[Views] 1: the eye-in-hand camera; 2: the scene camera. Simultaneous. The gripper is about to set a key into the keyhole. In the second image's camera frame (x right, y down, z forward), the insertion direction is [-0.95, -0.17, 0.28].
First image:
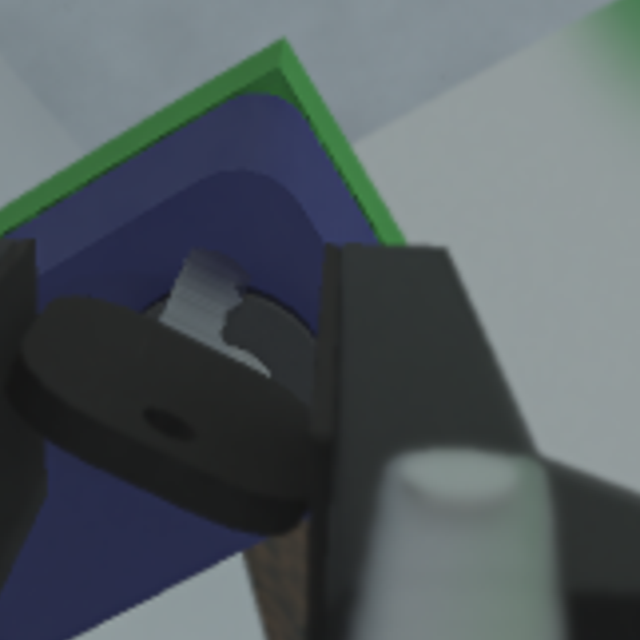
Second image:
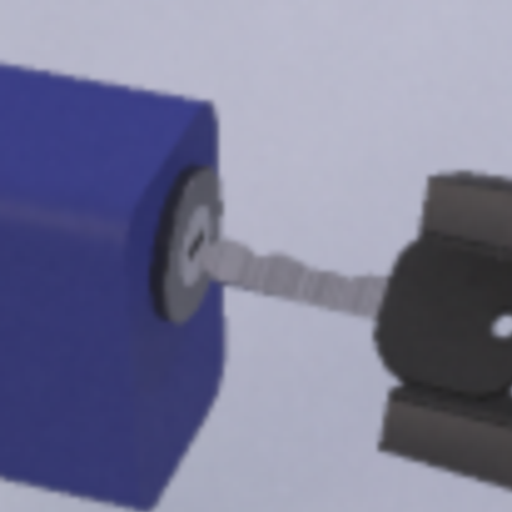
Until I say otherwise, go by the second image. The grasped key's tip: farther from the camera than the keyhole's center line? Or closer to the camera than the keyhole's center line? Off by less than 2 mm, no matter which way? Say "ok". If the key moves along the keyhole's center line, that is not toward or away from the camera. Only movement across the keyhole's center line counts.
closer
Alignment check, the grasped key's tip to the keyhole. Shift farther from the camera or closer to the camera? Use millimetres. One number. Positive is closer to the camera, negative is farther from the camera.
-17
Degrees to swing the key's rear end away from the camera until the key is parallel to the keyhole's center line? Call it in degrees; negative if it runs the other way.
1
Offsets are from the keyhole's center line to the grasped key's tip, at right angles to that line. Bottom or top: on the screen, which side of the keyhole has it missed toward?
bottom
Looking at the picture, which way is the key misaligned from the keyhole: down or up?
Down
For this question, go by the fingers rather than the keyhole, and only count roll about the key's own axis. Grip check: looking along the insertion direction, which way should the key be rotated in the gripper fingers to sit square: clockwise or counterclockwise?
Counterclockwise
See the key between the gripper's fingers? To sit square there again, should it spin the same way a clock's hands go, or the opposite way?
It should spin the opposite way to a clock's hands, by 26°.
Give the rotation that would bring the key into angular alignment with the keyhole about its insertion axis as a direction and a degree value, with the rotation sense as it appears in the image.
clockwise 33 deg
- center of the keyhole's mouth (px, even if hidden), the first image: (217, 400)
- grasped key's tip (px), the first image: (221, 264)
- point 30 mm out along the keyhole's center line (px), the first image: (195, 523)
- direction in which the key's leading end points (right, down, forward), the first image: [0.05, -0.37, 0.93]
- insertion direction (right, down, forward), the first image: [0.03, -0.39, 0.92]
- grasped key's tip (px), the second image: (202, 256)
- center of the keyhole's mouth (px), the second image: (195, 245)
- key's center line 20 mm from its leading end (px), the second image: (328, 285)
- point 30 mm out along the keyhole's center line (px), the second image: (378, 282)
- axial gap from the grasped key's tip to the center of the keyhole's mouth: 7 mm
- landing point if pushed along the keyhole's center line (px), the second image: (159, 247)
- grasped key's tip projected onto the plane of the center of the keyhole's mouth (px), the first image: (225, 245)
